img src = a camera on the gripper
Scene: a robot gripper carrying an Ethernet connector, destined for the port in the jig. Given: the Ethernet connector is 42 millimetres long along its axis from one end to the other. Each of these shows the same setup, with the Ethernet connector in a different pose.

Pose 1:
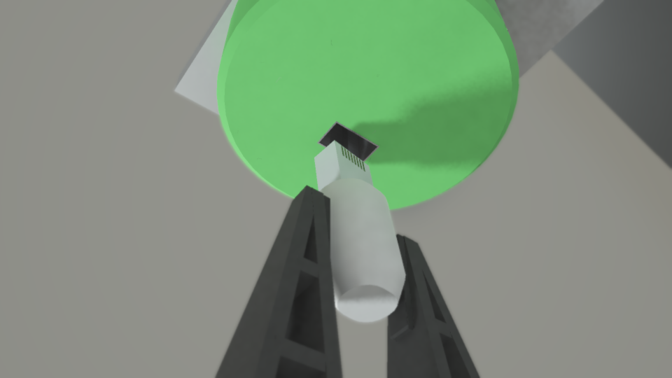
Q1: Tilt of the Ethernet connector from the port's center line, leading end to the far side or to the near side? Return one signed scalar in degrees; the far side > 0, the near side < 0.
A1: 0
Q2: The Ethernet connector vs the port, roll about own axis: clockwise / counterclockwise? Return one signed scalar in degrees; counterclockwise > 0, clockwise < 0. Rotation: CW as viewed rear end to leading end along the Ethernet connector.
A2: -9
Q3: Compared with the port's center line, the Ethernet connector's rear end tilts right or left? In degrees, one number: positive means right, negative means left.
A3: 6
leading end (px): (341, 161)

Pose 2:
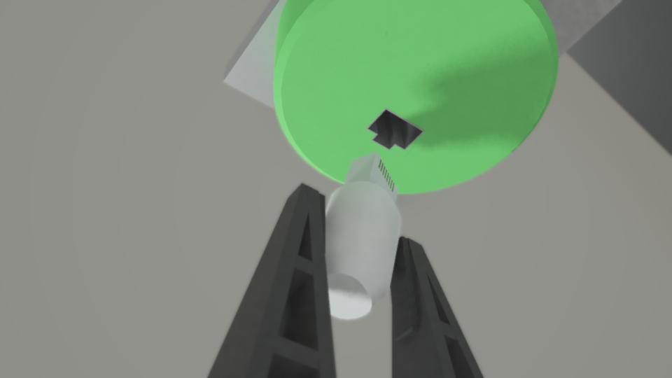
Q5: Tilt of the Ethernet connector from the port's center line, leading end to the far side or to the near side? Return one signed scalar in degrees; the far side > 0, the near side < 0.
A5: 12
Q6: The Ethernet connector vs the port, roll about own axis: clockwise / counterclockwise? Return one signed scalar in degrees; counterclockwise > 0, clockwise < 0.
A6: -24
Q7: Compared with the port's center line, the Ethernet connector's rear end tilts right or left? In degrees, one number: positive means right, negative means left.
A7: -12
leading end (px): (375, 174)
